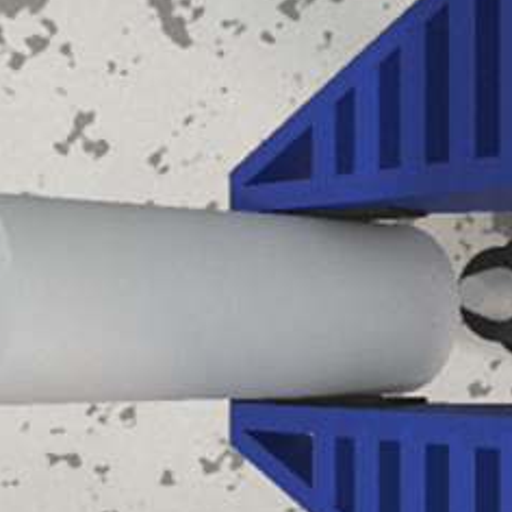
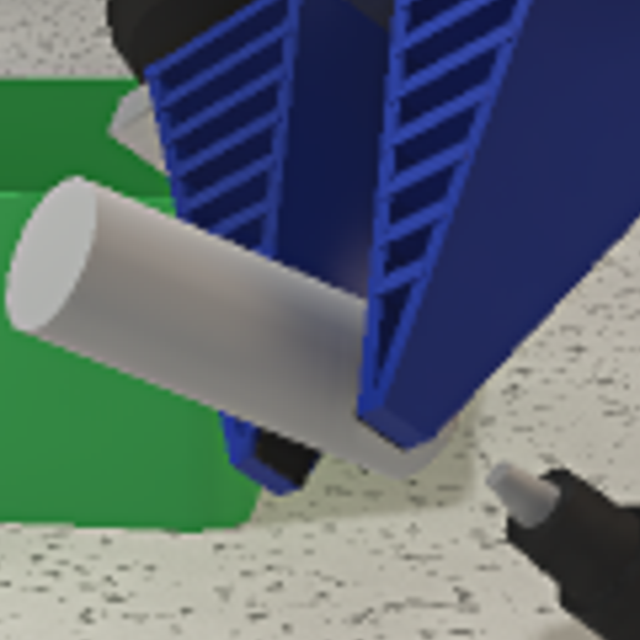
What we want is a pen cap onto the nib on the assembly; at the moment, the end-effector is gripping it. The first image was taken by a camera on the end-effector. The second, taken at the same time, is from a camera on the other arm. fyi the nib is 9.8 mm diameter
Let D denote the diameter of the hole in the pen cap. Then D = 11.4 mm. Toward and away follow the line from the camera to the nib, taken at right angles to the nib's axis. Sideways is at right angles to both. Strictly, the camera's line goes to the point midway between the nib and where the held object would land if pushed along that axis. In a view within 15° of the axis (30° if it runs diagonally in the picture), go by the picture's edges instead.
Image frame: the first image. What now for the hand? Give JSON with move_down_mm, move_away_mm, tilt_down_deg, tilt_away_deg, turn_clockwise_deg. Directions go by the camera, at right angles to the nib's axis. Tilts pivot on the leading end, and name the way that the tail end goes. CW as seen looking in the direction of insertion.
{"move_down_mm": -1.6, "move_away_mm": -0.7, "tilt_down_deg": 0, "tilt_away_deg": -16, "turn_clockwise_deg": 0}
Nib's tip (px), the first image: (471, 292)
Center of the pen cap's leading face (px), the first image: (400, 309)
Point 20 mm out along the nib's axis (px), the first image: (354, 286)
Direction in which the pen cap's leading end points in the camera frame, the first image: [0.73, 0.01, 0.68]
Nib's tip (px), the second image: (497, 473)
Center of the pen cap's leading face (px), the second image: (419, 407)
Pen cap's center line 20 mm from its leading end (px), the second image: (242, 334)
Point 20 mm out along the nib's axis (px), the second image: (341, 351)
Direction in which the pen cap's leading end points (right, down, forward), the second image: [0.84, 0.31, 0.44]
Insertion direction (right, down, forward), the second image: [0.77, 0.55, 0.33]
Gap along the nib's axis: 1.13 cm
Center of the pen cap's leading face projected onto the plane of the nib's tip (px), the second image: (506, 476)
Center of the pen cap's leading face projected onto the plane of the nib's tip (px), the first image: (463, 311)
